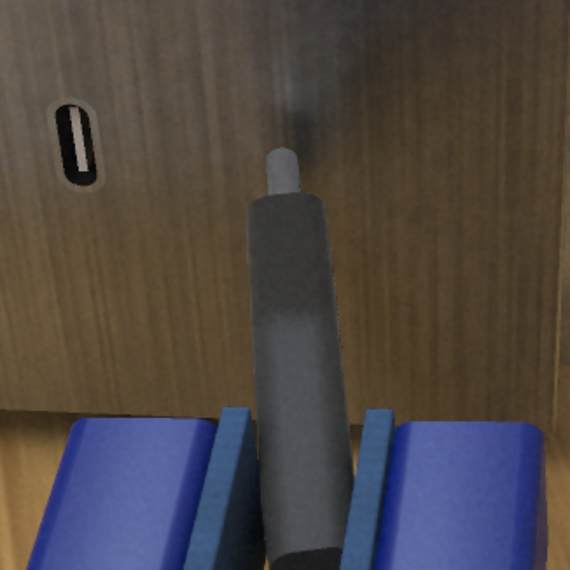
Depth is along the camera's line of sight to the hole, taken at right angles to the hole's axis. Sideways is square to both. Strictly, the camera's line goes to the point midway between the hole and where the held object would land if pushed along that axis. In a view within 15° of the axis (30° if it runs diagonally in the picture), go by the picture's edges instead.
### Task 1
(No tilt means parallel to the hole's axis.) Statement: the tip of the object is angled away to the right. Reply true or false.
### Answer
false
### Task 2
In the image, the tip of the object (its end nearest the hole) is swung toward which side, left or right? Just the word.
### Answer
left
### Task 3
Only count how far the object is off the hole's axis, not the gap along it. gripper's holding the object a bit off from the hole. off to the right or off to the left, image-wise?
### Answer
to the right
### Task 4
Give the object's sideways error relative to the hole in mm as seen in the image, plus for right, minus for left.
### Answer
+17.0 mm
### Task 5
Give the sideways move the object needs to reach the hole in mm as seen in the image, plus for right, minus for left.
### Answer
-17.0 mm
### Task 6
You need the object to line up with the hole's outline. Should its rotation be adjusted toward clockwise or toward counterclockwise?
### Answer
It should be adjusted toward clockwise.
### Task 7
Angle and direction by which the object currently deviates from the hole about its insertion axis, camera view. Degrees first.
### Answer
3.0° counterclockwise
